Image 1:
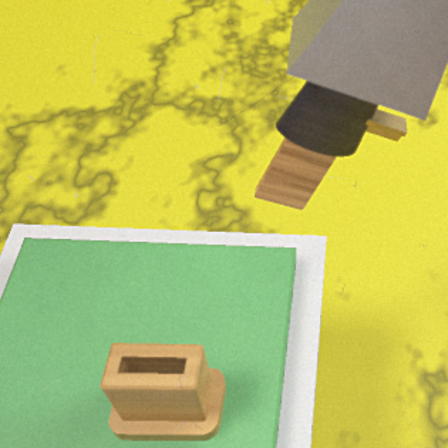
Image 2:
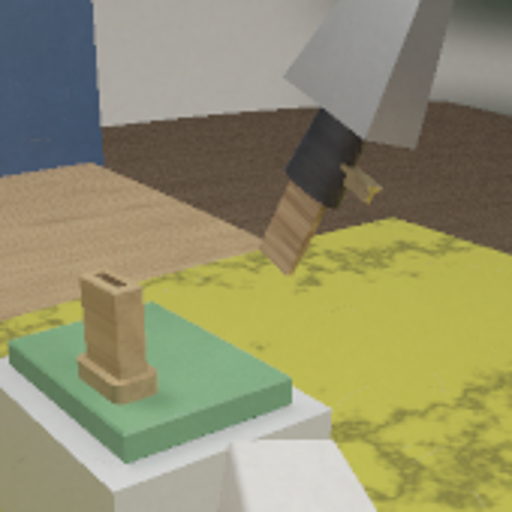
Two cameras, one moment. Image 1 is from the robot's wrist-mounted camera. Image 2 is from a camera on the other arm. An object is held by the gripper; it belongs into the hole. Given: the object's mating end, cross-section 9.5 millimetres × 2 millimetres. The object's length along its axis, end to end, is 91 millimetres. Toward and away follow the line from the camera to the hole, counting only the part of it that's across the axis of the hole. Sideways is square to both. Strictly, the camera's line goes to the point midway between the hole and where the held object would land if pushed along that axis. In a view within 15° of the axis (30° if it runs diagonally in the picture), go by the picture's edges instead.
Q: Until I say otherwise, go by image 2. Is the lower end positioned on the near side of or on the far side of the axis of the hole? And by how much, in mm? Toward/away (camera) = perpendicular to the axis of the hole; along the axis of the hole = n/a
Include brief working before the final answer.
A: Image 2: lower end at [275, 262], hole at [110, 279]
Image 1: lower end at [278, 200], hole at [152, 365]
Let g be the gap along the axis, d the offset away from image 2's camera, and s the offset to the right in image 2
s ≈ 32.7 mm
In image 2 it looks 1.6 mm out along the axis: 0.94 g + 0.33 d - 0.03 s = 1.6
In image 1 it looks 13.9 mm out along the axis: 0.35 g + 0.87 d + 0.33 s = 13.9
Solving: g = 1.7 mm, d = 2.9 mm
Answer: 2.9 mm to the far side
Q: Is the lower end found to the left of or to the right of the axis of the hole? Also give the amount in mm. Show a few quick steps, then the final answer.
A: Lower end at [275, 262], hole at [110, 279]
Gap along the axis ≈ 2.0 mm
Pushed straight in, it lands at [275, 271]
Its miss has a component of 165.6 px right
Scale that way ≈ 5.07 px/mm
Offset = 165.6 / 5.07 = 32.7 mm
Answer: 32.7 mm right
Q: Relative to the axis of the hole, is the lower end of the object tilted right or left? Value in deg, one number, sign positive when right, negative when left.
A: -22
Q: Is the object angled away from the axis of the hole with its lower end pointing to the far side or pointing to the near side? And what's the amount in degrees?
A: 12° to the far side
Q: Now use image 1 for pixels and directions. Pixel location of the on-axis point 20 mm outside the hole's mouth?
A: [131, 316]
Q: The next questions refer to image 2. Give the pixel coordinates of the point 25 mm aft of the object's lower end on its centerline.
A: [327, 154]
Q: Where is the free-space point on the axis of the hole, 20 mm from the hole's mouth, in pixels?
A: [103, 181]
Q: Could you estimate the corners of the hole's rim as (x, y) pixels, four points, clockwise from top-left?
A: [92, 274], [103, 271], [128, 284], [117, 287]
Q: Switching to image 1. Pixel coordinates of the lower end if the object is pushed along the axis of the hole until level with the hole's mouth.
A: [278, 205]
